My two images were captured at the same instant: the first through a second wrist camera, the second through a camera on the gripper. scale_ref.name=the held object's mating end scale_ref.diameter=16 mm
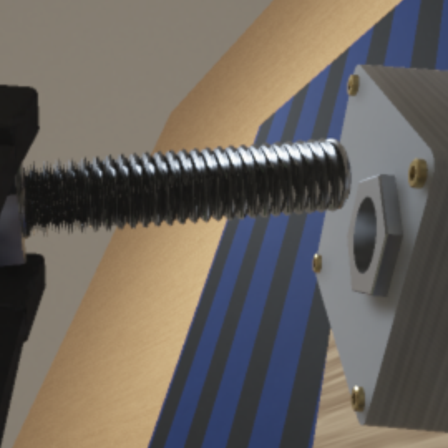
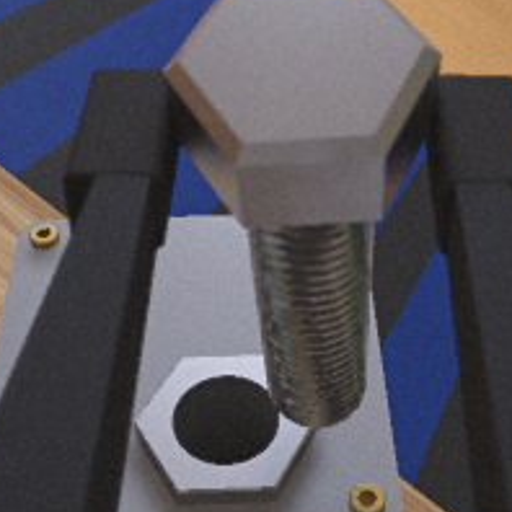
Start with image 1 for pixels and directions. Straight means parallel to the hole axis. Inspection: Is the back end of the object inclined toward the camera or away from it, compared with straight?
The back end is inclined 12° toward the camera.

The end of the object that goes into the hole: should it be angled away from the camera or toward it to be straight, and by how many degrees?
Toward the camera, 12°

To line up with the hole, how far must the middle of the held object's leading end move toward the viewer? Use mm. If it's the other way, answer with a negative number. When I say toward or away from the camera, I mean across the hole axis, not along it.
-6.9

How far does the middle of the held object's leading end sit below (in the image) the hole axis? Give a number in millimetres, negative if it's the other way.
-12.9

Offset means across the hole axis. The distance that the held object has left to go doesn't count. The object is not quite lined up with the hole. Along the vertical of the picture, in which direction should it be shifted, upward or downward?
Downward

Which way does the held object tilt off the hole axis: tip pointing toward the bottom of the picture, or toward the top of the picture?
Up

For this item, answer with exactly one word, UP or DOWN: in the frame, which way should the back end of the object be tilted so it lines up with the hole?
UP
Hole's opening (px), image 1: (364, 235)
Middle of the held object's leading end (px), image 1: (335, 174)
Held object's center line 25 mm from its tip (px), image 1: (224, 183)
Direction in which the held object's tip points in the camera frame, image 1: [0.98, -0.09, 0.17]
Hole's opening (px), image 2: (226, 418)
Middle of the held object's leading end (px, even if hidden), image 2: (317, 382)
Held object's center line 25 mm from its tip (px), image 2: (313, 308)
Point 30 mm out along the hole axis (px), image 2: (220, 291)
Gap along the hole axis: 9.3 mm
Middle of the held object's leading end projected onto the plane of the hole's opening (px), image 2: (315, 419)
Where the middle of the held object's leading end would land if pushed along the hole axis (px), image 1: (378, 177)

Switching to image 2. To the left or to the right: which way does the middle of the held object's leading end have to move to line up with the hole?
Left

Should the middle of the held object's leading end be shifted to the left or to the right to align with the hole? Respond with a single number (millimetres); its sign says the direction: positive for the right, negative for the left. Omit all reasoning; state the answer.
-14.6

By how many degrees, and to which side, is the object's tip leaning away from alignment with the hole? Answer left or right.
3 degrees, right

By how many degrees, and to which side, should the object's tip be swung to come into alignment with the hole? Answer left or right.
3 degrees, left
